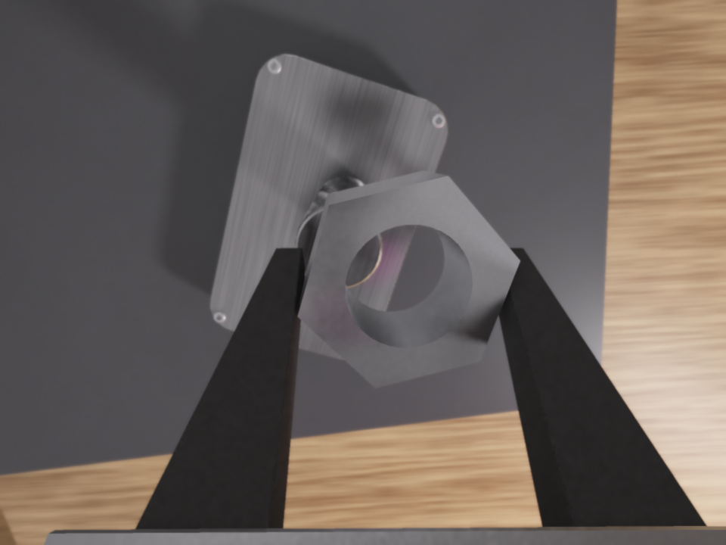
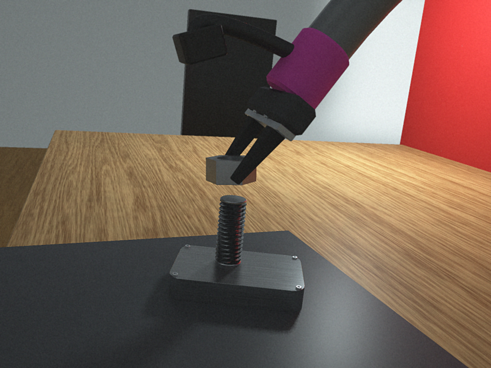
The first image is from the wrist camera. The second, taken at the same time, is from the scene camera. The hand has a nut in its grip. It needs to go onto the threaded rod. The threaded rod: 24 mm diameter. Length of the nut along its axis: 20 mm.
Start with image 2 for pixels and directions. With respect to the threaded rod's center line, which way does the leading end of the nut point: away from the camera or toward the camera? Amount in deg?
3.7 deg toward
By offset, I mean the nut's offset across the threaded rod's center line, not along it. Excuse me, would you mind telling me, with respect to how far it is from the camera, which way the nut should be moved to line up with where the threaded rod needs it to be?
Nearer the camera
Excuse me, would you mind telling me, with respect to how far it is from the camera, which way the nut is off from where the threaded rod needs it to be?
Too far from the camera
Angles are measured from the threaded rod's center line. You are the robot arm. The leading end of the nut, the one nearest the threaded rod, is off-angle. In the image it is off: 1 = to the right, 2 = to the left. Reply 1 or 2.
1
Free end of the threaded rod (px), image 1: [338, 249]
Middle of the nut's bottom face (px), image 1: [393, 262]
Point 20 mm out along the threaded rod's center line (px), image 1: [334, 274]
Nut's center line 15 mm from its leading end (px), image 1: [404, 280]
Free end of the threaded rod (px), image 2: [233, 198]
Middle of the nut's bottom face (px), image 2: [231, 181]
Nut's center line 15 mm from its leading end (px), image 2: [231, 164]
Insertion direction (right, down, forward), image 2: [-0.09, 0.97, 0.24]
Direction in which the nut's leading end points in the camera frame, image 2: [-0.01, 0.98, 0.18]
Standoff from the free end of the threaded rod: 12.1 mm
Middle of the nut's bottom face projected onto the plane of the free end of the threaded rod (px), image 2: [229, 194]
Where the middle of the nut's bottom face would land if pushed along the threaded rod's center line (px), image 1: [389, 248]
